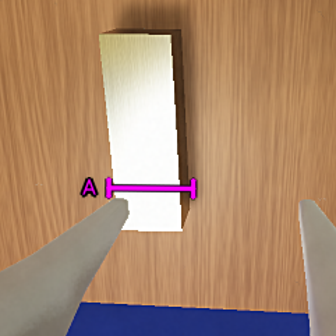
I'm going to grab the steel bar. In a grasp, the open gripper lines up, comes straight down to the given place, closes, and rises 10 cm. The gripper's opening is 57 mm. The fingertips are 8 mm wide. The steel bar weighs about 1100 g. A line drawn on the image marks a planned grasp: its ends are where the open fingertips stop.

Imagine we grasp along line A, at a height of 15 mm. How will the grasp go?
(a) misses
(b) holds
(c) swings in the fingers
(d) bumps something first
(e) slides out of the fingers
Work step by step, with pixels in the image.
Open fingertips: (108, 187) and (193, 188)
Way in: clear.
The fingers overlap it by 12 mm from their tips.
Width at the pads: 41 mm
Once gripped, the pads press on it head-on.
Weight: about 1100 g
Center of mass: (149, 131), 40 mm horizontally from the middle of where it's gripped
That's more twist than the pads can resist.
Answer: c
